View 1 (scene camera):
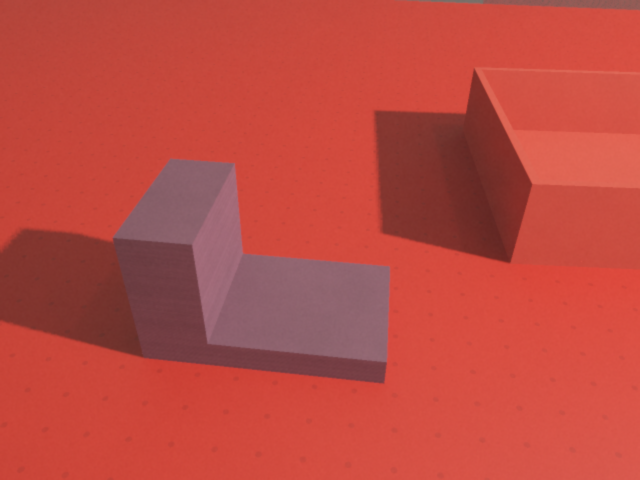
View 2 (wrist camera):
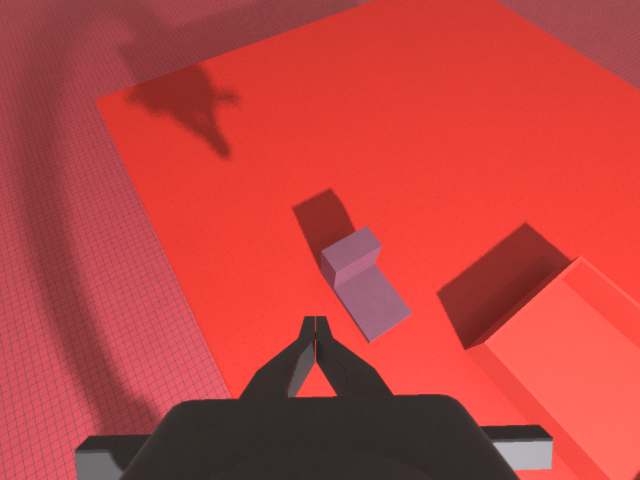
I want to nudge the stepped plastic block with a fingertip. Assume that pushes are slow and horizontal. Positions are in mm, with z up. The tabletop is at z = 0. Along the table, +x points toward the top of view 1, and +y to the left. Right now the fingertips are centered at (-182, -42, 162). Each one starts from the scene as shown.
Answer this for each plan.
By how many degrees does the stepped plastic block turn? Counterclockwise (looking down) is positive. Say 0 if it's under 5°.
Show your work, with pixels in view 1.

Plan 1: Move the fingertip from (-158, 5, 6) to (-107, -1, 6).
Center of mass: (230, 277)
Path: (184, 443) to (227, 324)
Looking along the push, its line passes 1 mm right of the center of mass.
That leaves almost no lever to turn it.
Answer: 0

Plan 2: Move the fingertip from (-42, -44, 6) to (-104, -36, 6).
Center of mass: (230, 277)
Path: (335, 228) to (318, 320)
Looking along the push, its line passes 35 mm left of the center of mass.
Pushing on the left turns it clockwise.
Answer: -38

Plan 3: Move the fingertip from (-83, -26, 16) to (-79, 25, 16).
Center of mass: (230, 277)
Path: (293, 267) to (170, 260)
Looking along the push, its line passes 14 mm right of the center of mass.
Pushing on the right turns it counterclockwise.
Answer: 36

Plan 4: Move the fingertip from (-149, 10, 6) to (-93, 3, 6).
Center of mass: (230, 277)
Path: (176, 419) to (222, 302)
Looking along the push, its line passes 5 mm left of the center of mass.
Pushing on the left turns it clockwise.
Answer: -18

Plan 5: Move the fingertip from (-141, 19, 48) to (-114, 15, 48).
Center of mass: (230, 277)
Path: (129, 306) to (162, 250)
Looking along the push, its line passes 15 mm left of the center of mass.
Pushing on the left turns it clockwise.
Answer: -9

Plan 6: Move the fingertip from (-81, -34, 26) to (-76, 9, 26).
Center of mass: (230, 277)
Path: (315, 245) to (209, 236)
Looking along the push, its line passes 18 mm right of the center of mass.
Pushing on the right turns it counterclockwise.
Answer: 21

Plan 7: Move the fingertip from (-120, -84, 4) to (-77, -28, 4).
Center of mass: (230, 277)
Path: (450, 356) to (300, 278)
Looking along the push, its line passes 30 mm right of the center of mass.
Pushing on the right turns it counterclockwise.
Answer: 24
